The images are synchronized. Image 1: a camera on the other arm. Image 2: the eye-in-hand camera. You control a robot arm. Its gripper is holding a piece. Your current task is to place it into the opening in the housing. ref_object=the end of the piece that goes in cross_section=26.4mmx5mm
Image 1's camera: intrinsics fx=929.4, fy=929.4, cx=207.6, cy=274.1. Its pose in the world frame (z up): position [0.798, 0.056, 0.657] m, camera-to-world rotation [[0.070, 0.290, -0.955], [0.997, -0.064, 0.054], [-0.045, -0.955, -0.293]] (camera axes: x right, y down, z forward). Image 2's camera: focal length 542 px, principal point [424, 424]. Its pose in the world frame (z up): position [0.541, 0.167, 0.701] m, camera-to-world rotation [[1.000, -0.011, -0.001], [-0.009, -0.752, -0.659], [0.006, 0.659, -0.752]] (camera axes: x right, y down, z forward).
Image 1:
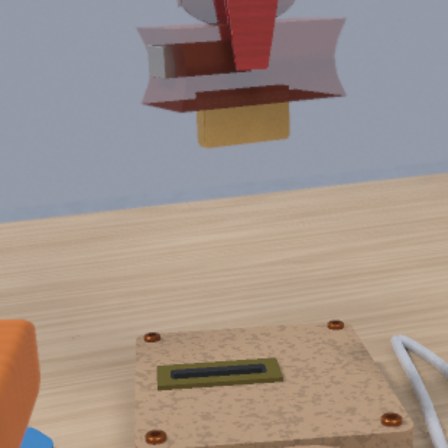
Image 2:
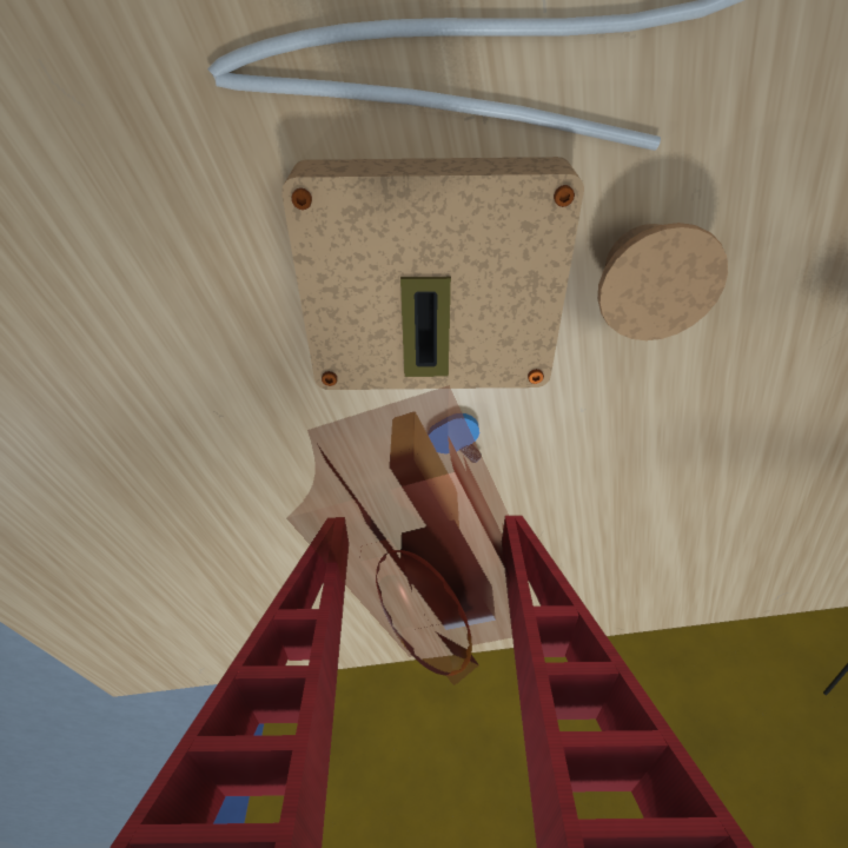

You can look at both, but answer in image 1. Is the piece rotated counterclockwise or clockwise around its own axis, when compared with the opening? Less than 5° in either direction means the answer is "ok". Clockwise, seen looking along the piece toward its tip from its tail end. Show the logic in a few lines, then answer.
Across its tip, its midline runs from [203, 147] to [283, 137]
Matched to the opening, that would run from [199, 145] to [289, 139]
So it's rolled about 21° counterclockwise
=> Counterclockwise
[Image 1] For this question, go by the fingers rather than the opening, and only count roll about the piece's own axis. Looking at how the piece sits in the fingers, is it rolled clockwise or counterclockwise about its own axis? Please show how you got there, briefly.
Across its tip, its midline runs from [203, 147] to [283, 137]
Square in the fingers, that would run from [199, 145] to [289, 139]
So it's rolled about 21° counterclockwise
=> Counterclockwise
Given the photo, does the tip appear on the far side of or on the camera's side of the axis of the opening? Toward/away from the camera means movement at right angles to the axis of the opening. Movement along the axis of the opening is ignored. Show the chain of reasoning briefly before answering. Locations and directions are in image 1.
Image 1: tip at [244, 142], opening at [218, 371]
Image 2: tip at [426, 454], opening at [426, 331]
Let g be the gap along the axis, d the offset away from image 1's camera, and s the offset to the right in image 1
s ≈ 10.1 mm
In image 1 it looks 62.9 mm out along the axis: 0.92 g + 0.39 d - 0.01 s = 62.9
In image 2 it looks -0.3 mm across the axis (right is positive): -1.0 d + 0.09 s = -0.3
Solving: g = 68.0 mm, d = 1.2 mm
=> Far side
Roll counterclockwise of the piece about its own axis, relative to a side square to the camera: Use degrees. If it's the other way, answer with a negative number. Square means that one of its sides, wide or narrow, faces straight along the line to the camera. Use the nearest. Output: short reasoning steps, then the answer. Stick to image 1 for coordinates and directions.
Across its tip, its midline runs from [203, 147] to [283, 137]
Square to the camera, that would run from [199, 144] to [289, 140]
So it's rolled about 27° counterclockwise
=> 27
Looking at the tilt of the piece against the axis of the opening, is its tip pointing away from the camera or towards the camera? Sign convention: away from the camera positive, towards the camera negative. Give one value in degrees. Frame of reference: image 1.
0
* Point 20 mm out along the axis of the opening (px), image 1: [215, 308]
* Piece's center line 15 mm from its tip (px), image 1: [242, 87]
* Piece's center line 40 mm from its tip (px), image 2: [427, 624]
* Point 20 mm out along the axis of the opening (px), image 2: [426, 366]
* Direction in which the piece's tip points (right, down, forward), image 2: [0.00, -0.66, 0.75]
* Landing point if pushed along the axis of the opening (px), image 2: [424, 303]
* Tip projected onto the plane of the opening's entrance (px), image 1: [252, 368]
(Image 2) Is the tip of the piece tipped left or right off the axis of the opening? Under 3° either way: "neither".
neither
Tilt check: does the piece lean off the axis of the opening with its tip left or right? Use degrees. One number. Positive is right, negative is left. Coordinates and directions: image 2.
0
